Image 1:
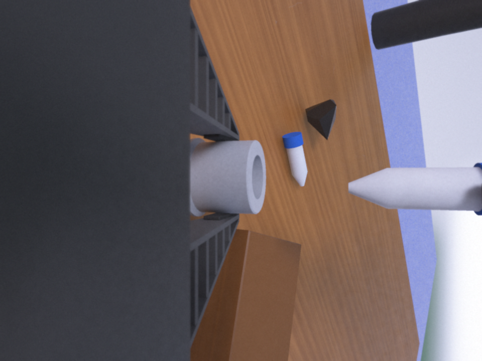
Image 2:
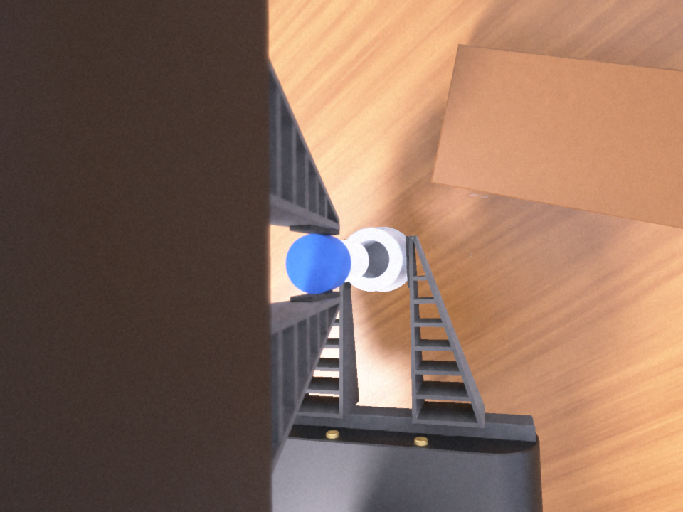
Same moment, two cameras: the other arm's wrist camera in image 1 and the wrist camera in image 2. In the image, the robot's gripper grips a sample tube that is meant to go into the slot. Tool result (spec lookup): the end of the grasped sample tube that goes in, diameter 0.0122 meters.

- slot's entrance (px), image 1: (257, 177)
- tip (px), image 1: (348, 187)
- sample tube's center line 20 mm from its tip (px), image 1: (421, 188)
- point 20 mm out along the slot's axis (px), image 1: (319, 177)
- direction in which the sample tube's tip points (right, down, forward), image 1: [-0.94, 0.00, 0.33]
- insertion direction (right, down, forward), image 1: [-0.95, 0.00, 0.31]
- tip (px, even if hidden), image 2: (358, 259)
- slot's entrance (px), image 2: (370, 259)
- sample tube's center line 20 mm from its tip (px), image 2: (340, 261)
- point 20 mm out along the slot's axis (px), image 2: (356, 259)
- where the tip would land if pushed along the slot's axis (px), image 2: (378, 259)
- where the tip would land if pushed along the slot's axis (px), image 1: (257, 186)
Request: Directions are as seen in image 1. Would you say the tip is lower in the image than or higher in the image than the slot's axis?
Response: lower
